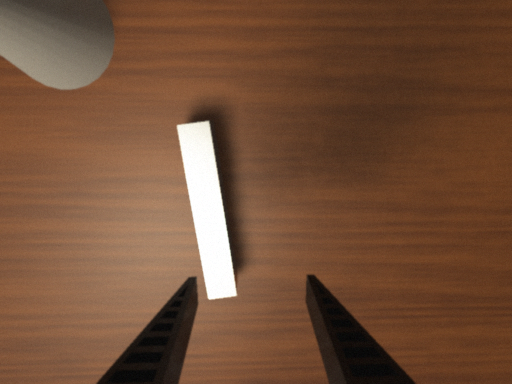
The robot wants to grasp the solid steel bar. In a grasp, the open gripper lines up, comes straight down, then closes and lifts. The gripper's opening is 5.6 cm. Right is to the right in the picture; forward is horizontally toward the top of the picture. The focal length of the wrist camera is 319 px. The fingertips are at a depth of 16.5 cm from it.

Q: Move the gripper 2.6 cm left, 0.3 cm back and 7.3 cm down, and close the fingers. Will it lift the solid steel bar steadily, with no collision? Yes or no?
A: Yes
